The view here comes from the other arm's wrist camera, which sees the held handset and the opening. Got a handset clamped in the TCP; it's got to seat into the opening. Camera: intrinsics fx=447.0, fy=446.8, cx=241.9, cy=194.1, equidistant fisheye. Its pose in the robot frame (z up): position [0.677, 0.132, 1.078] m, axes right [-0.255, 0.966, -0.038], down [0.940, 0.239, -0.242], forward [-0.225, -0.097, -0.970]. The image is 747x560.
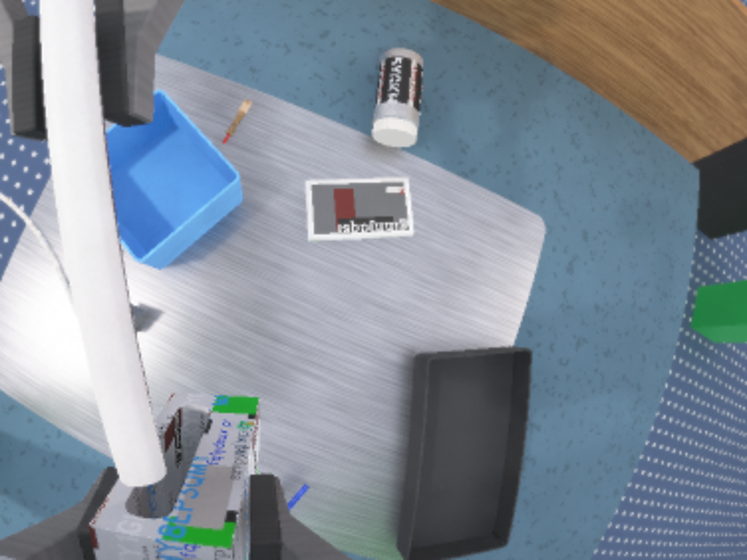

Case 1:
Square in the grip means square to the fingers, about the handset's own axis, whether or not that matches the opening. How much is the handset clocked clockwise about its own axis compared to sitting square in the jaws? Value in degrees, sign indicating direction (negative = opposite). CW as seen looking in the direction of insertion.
-22
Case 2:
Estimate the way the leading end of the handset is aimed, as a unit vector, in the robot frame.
[0.89, 0.35, -0.31]
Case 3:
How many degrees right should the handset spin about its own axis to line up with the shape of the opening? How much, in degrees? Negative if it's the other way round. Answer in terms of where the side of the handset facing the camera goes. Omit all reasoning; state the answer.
-22
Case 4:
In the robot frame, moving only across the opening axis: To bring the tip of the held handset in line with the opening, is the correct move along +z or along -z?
-z
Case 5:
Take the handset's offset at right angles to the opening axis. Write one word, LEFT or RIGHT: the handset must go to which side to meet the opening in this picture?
RIGHT
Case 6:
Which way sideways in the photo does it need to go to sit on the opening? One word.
right
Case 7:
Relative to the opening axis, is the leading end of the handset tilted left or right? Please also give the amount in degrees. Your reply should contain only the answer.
8° right
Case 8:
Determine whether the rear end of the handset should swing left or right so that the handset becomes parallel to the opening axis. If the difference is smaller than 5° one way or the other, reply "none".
Right
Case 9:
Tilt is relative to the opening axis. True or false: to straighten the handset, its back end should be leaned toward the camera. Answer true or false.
false
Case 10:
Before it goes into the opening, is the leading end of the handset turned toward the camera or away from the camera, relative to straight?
away
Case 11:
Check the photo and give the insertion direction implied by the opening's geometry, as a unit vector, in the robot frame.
[0.94, 0.24, -0.25]
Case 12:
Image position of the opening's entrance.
(175, 451)
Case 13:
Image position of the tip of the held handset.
(135, 420)
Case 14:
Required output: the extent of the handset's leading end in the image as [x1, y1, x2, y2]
[114, 376, 165, 487]
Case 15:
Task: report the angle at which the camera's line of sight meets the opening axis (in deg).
57
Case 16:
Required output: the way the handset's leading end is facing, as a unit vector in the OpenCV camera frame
[0.12, 0.99, 0.06]
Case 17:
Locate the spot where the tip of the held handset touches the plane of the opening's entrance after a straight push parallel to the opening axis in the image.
(138, 453)
